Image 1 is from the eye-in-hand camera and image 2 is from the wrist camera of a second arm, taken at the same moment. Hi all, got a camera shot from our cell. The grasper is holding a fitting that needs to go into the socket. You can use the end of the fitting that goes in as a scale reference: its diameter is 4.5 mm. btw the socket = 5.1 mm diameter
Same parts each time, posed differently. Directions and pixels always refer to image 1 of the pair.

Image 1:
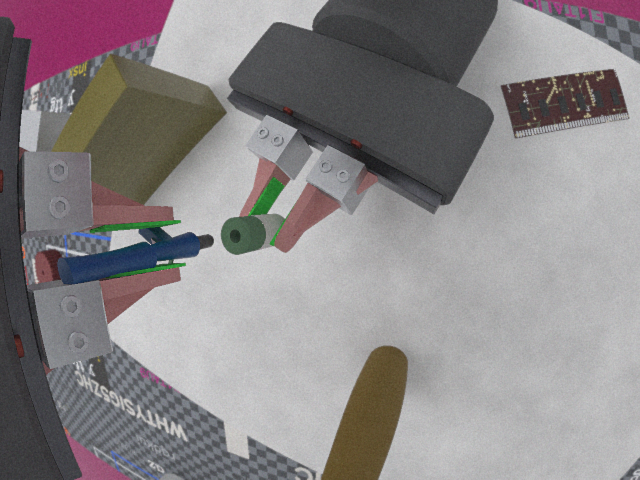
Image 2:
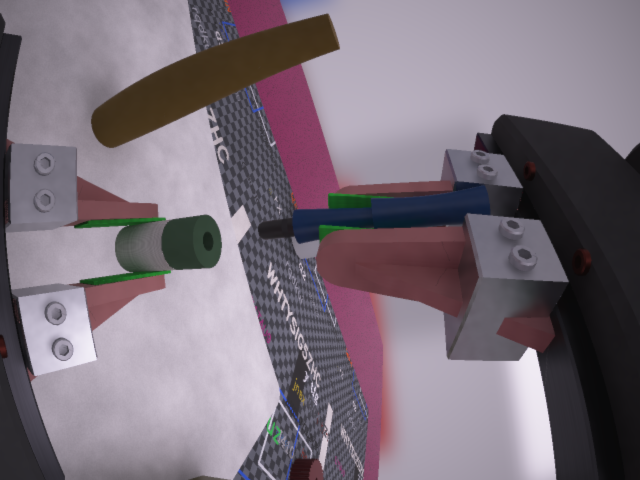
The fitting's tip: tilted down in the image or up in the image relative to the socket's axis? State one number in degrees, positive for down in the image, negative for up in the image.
-2

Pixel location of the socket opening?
[235, 236]

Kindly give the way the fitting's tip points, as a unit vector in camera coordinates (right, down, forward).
[0.42, -0.13, 0.90]

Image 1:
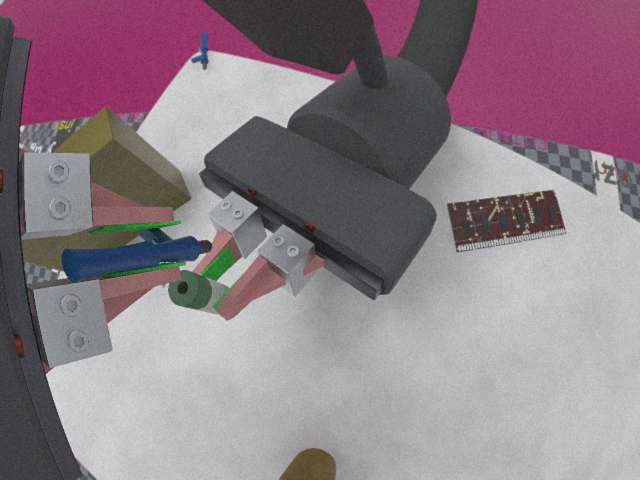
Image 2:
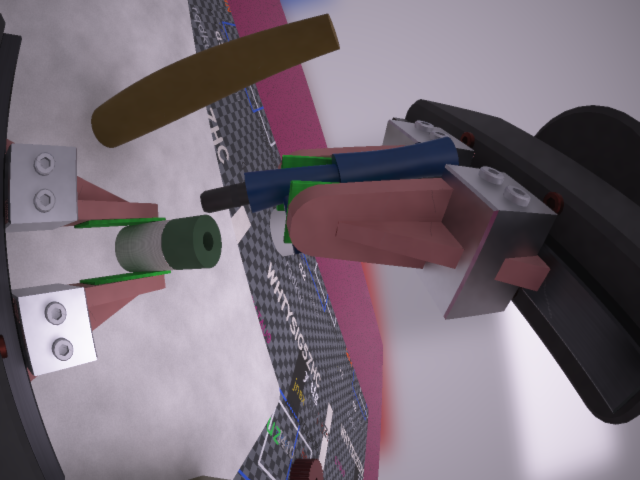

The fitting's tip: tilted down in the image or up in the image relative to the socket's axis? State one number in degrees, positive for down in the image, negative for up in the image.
-22

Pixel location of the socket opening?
[182, 287]

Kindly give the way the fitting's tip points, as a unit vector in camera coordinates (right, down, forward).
[0.35, -0.06, 0.94]

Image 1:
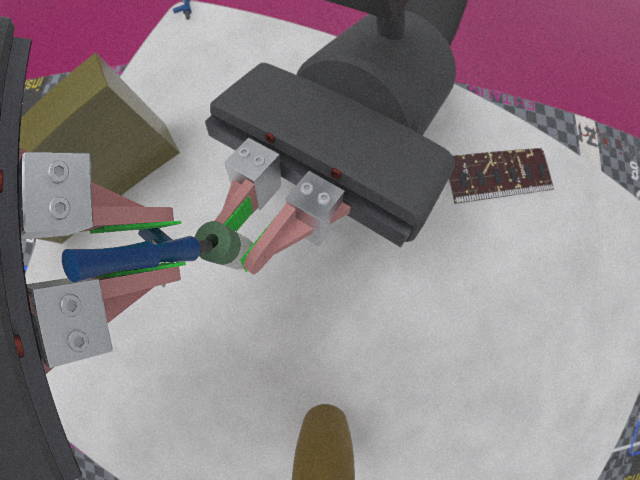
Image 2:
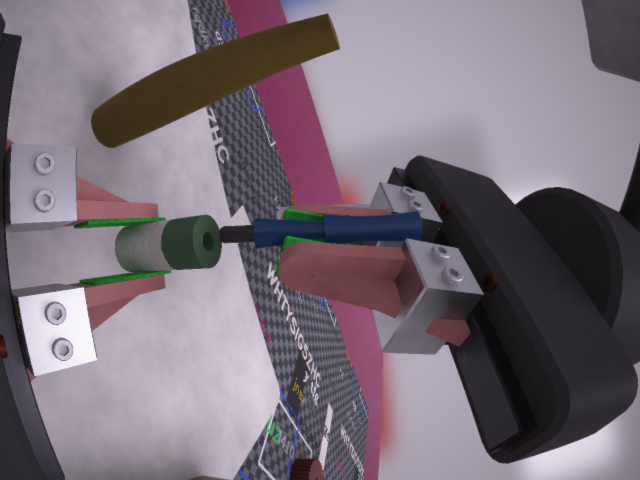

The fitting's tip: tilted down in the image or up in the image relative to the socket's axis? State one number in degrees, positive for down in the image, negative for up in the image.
-17

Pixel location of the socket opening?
[211, 241]

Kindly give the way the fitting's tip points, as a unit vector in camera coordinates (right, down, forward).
[0.35, -0.06, 0.94]

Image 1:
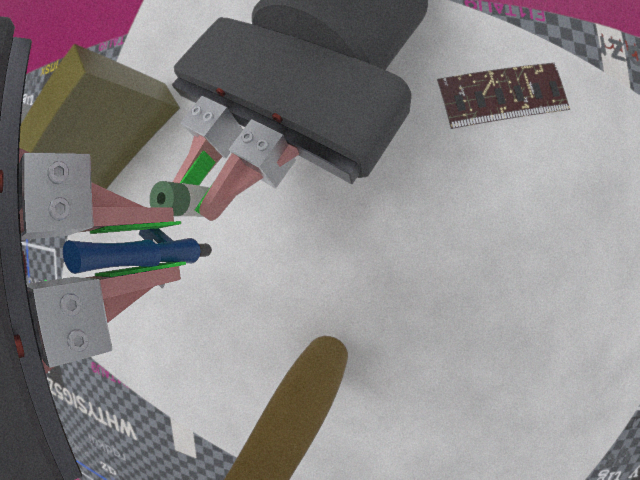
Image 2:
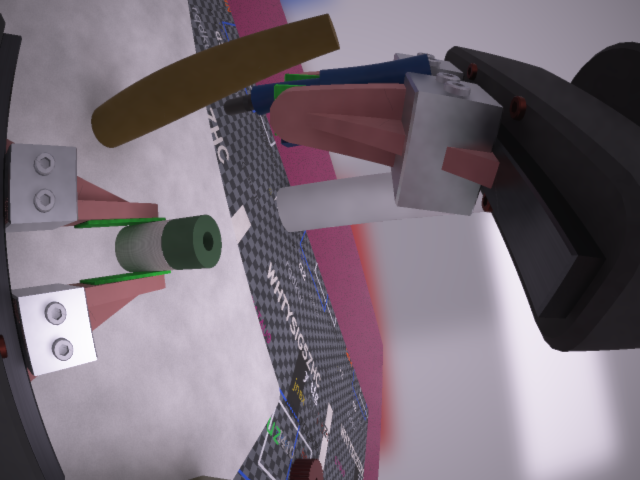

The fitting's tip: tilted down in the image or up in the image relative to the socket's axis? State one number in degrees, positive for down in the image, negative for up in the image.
2

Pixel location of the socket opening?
[161, 198]

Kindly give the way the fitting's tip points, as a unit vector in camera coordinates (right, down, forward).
[0.33, 0.01, 0.94]
